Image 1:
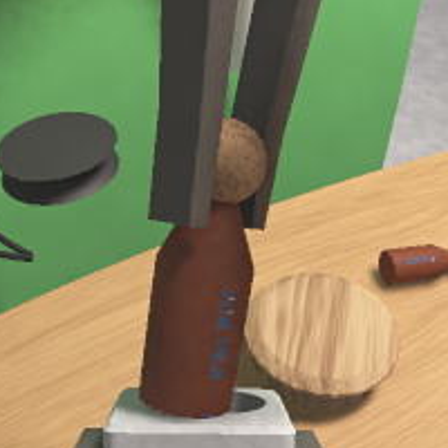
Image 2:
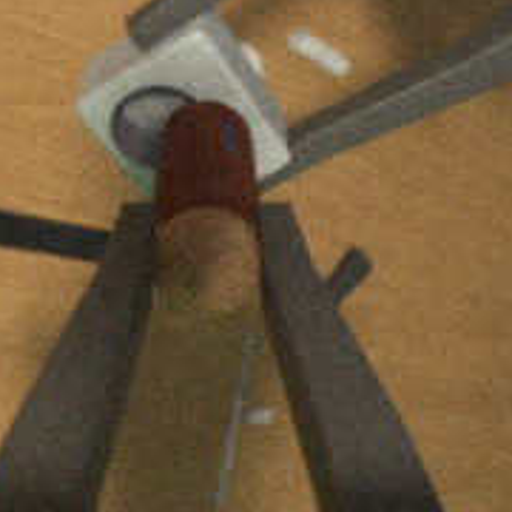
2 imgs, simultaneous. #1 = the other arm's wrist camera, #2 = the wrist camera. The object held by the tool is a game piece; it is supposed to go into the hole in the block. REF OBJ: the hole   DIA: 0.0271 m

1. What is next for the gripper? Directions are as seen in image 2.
Swing the game piece's back end 9° further from the camera, pivoting on its leading end. Shift the game piece 13 mm to the left and 3 mm nearer to the camera. Then push it straight in.
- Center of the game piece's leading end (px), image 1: (184, 401)
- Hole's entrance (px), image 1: (218, 400)
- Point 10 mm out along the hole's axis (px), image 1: (219, 366)
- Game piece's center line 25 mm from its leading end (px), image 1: (197, 311)
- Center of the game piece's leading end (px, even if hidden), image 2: (205, 143)
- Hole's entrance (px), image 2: (159, 129)
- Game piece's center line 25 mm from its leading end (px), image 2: (206, 181)
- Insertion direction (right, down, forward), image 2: [0.01, -0.62, 0.78]
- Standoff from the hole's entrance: 2 mm
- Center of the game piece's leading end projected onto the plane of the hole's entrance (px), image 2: (205, 139)
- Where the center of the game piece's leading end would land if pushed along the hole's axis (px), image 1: (184, 408)
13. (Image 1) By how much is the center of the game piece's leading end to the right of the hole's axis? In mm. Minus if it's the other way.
-10
